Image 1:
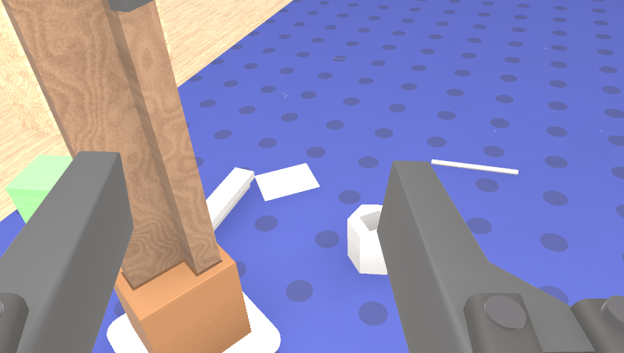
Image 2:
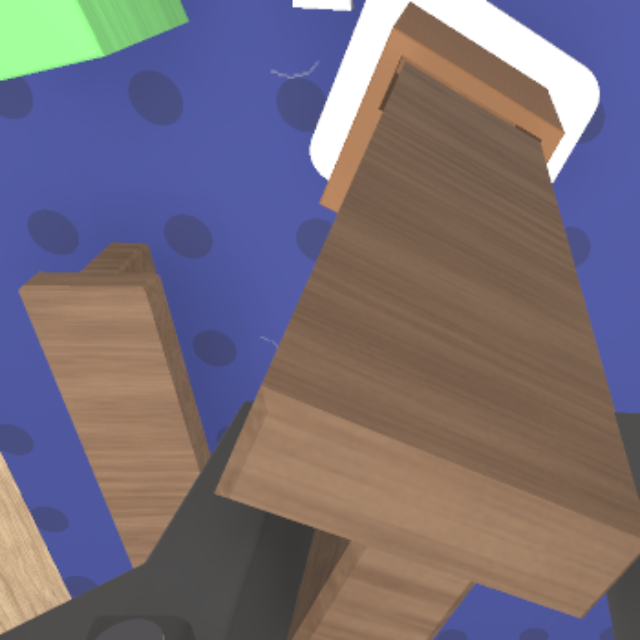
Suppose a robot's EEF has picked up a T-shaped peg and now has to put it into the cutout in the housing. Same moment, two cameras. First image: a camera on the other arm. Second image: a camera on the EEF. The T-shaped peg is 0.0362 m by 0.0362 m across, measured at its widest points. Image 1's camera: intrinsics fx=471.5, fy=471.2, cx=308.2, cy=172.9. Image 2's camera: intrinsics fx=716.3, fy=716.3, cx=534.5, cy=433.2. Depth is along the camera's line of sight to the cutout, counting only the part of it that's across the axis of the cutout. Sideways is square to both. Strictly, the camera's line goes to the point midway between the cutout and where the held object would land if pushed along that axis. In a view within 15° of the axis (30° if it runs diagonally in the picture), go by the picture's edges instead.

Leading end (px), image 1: (166, 259)
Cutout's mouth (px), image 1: (166, 259)
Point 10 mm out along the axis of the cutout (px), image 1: (160, 244)
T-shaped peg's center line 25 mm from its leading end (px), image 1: (152, 219)
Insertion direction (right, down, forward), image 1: [0.06, 0.79, 0.61]
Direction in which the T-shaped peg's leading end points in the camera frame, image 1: [0.06, 0.79, 0.60]
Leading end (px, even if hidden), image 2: (441, 170)
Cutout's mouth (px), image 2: (439, 169)
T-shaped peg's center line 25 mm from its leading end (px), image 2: (437, 203)
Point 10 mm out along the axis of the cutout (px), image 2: (438, 181)
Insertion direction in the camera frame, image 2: [-0.07, -0.59, 0.80]
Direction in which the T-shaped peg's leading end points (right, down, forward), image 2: [-0.07, -0.59, 0.80]
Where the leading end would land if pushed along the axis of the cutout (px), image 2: (441, 169)
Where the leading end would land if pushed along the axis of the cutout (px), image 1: (166, 260)
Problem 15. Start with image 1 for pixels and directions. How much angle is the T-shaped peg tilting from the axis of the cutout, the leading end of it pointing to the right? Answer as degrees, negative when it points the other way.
0
